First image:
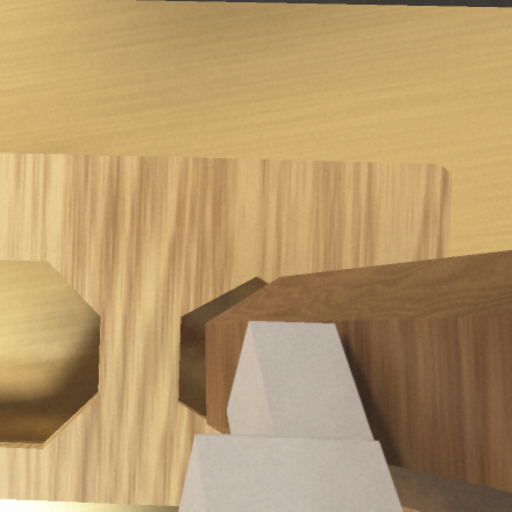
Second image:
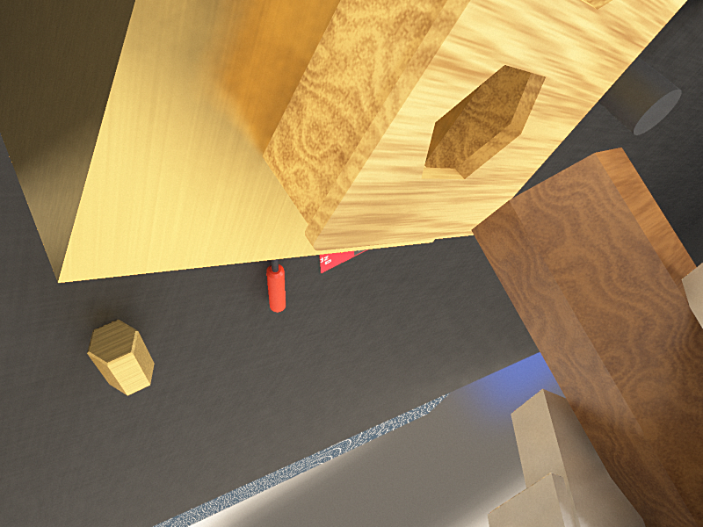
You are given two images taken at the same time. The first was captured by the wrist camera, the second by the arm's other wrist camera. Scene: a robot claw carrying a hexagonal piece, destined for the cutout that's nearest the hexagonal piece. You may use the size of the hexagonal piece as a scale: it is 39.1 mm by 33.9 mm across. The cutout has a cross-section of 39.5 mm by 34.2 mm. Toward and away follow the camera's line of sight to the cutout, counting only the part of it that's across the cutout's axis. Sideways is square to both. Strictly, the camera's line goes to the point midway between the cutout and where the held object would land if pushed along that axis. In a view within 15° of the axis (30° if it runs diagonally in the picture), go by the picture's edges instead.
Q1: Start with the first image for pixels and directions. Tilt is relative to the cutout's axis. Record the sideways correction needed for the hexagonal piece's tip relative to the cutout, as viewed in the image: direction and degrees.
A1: Right, 16.2°

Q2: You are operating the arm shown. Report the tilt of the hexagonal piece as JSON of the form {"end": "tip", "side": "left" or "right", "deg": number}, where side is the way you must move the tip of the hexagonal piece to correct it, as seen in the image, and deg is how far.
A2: {"end": "tip", "side": "right", "deg": 16.2}

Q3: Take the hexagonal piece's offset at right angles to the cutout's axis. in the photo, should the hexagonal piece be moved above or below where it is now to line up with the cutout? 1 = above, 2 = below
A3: 2

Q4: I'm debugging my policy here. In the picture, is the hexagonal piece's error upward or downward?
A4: Upward

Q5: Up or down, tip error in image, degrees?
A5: Down 7.7°

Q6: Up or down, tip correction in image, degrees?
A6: Up 7.7°
